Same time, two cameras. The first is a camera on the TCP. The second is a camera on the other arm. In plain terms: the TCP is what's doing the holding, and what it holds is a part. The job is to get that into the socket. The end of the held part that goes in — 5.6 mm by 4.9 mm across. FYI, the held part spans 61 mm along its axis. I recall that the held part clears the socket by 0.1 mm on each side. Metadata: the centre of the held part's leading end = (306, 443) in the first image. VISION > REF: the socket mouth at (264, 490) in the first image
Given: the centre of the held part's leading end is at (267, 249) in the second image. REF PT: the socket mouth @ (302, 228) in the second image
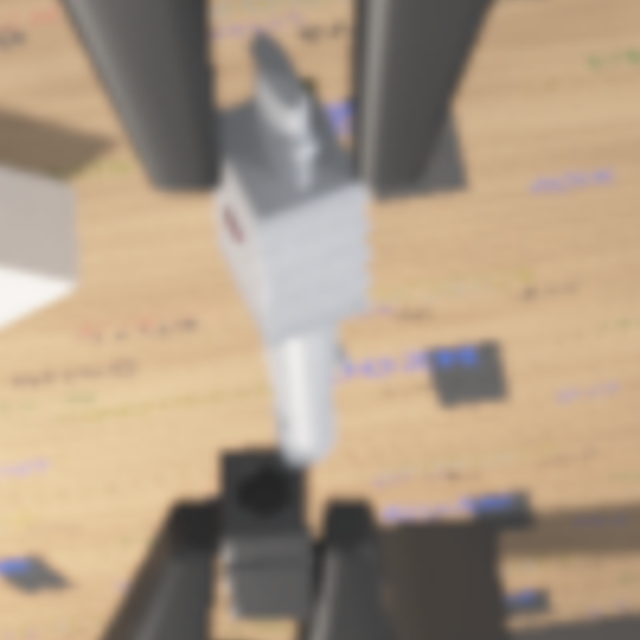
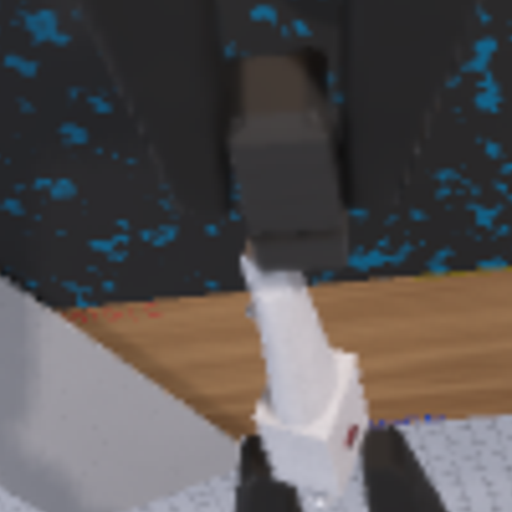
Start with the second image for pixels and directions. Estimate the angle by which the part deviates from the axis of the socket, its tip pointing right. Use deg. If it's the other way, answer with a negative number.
-1
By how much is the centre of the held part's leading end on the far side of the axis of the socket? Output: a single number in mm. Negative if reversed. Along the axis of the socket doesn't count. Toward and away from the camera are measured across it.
+2.4
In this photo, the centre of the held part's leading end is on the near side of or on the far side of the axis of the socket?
far side
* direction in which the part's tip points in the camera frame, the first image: [0.03, 0.54, 0.84]
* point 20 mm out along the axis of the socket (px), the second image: (321, 324)
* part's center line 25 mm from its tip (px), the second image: (297, 359)
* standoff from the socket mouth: 6.4 mm
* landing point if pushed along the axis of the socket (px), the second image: (259, 216)
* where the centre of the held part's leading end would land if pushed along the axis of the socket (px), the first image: (307, 471)
